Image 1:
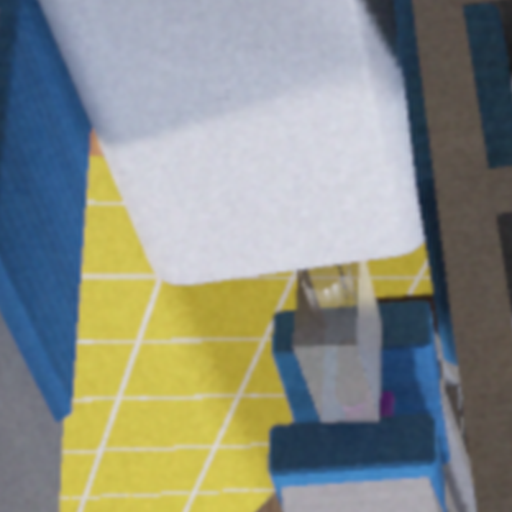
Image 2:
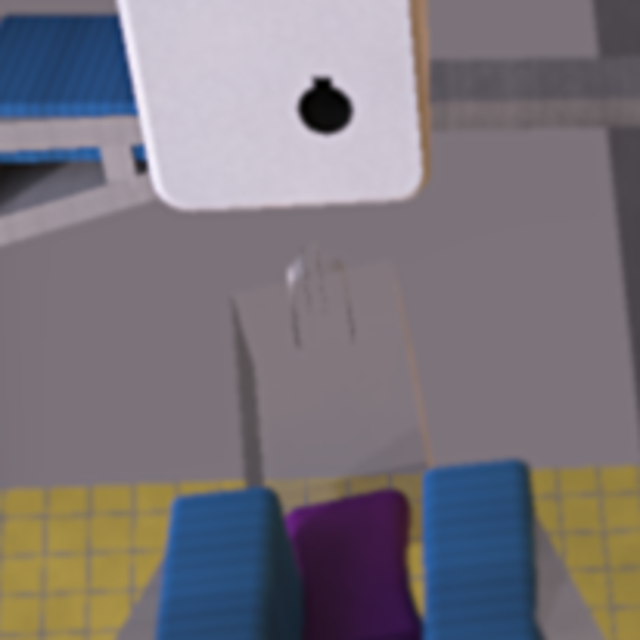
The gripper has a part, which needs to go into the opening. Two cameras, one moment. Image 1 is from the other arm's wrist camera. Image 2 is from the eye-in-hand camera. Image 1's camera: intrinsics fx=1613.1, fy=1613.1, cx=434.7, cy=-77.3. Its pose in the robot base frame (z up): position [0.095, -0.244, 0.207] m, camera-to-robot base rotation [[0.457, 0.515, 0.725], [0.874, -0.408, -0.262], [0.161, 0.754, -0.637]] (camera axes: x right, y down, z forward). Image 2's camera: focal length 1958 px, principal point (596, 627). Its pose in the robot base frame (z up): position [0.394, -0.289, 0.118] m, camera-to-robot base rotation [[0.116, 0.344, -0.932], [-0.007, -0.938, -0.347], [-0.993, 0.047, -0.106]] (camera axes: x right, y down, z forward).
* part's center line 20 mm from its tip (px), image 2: (336, 428)
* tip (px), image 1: (321, 272)
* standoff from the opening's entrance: 29.8 mm
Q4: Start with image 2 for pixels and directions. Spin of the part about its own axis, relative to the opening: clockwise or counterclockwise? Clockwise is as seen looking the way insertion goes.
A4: counterclockwise
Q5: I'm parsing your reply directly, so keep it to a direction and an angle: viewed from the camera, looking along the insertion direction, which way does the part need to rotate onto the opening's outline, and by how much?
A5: clockwise 6.9°
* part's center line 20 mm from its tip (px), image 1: (342, 341)
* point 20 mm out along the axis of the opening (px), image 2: (318, 229)
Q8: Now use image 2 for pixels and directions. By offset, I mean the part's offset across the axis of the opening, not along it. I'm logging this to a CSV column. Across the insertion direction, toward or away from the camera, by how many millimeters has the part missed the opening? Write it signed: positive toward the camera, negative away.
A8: 1.9
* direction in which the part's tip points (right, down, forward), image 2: [-0.17, -0.68, 0.71]
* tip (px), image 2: (316, 275)
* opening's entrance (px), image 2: (325, 109)
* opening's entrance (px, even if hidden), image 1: (259, 121)
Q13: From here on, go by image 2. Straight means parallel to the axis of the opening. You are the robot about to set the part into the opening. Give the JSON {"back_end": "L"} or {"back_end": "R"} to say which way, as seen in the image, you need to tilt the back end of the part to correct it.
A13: {"back_end": "L"}
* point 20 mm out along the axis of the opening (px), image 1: (290, 230)
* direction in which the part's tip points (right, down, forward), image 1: [-0.07, -0.58, -0.81]
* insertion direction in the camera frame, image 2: [-0.07, -0.69, 0.72]
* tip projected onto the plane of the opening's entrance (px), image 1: (278, 115)
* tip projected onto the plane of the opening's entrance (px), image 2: (327, 90)
